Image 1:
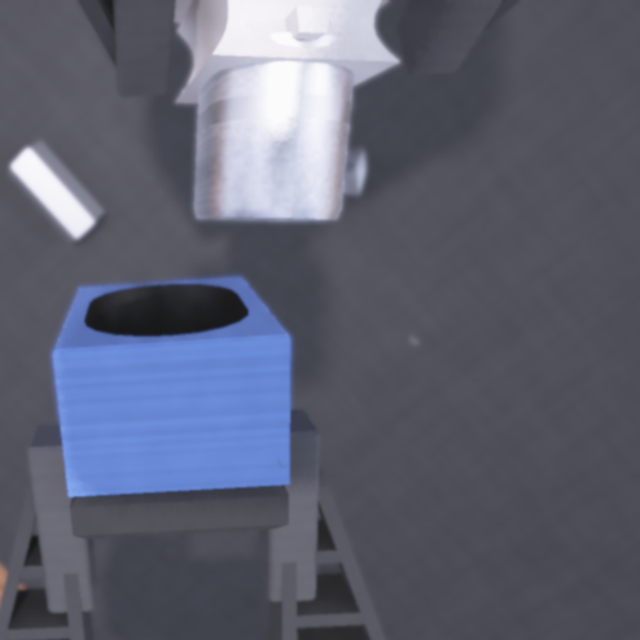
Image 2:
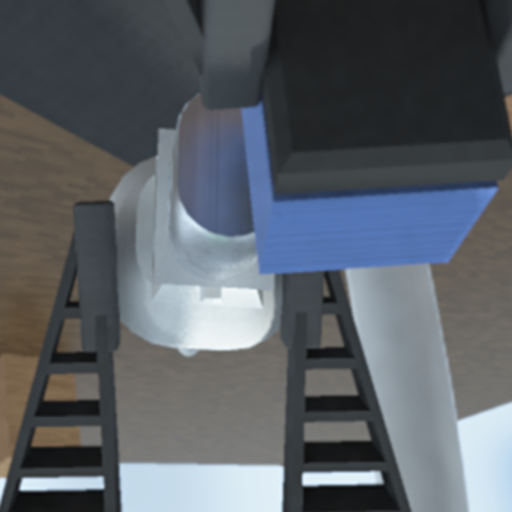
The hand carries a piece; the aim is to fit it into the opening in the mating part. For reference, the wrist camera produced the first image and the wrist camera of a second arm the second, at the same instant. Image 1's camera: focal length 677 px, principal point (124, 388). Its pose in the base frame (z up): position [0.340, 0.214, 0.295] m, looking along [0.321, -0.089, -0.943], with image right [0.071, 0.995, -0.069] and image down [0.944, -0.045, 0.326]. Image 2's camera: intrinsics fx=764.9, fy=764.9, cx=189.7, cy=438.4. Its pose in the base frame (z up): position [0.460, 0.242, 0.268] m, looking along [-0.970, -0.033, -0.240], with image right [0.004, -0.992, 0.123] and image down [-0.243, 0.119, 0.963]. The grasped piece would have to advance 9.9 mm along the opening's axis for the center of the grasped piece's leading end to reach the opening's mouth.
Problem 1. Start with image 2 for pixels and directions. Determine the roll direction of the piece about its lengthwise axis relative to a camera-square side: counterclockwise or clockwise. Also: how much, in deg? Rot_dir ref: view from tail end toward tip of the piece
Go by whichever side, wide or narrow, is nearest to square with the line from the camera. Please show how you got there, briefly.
Across its tip, its midline runs from (178, 156) to (281, 164)
Square to the camera, that would run from (180, 144) to (280, 176)
So it's rolled about 14° clockwise
=> Clockwise, 14°
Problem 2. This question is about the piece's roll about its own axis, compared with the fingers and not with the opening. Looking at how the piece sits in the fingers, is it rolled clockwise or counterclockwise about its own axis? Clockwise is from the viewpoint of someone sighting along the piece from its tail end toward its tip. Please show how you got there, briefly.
Across its tip, its midline runs from (178, 156) to (281, 164)
Square in the fingers, that would run from (178, 158) to (281, 162)
So it's rolled about 3° counterclockwise
=> Counterclockwise
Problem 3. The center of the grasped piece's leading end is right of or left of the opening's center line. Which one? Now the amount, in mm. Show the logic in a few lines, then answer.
Tip at (230, 160), opening at (337, 157)
Gap along the axis ≈ 9.9 mm
Pushed straight in, it lands at (233, 120)
Its miss has a component of 108.8 px left
Scale that way ≈ 6.68 px/mm
Offset = 108.8 / 6.68 = 16.3 mm
=> Left, 16.3 mm
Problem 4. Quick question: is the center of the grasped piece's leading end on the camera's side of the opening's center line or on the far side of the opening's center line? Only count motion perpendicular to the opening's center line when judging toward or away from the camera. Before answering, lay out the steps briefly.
Image 2: tip at (230, 160), opening at (337, 157)
Image 1: tip at (261, 219), opening at (164, 306)
Let g be the gap along the axis, d the offset away from image 2's camera, and s the offset to the right in image 2
s ≈ -16.3 mm
In image 2 it looks 4.7 mm out along the axis: 0.59 g - 0.8 d - 0.09 s = 4.7
In image 1 it looks 11.5 mm out along the axis: 0.97 g + 0.21 d - 0.06 s = 11.5
Solving: g = 10.1 mm, d = 3.4 mm
=> Far side
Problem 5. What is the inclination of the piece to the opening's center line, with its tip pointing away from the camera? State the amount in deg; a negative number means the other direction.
-5
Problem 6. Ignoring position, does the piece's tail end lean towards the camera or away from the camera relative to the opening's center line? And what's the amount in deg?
Away, 5°
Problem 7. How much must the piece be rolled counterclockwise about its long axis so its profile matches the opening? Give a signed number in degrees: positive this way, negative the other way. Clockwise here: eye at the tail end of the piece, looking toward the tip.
-5
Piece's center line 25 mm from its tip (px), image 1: (274, 28)
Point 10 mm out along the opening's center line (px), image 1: (160, 232)
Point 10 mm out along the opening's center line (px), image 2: (325, 195)
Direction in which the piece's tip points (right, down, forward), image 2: [0.10, -0.15, -0.98]
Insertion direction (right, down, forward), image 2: [0.00, -0.26, -0.97]
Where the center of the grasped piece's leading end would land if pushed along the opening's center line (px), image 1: (262, 288)
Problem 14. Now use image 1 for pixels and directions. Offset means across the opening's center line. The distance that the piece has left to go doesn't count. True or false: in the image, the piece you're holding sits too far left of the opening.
False
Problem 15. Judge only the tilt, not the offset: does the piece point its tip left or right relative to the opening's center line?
Left
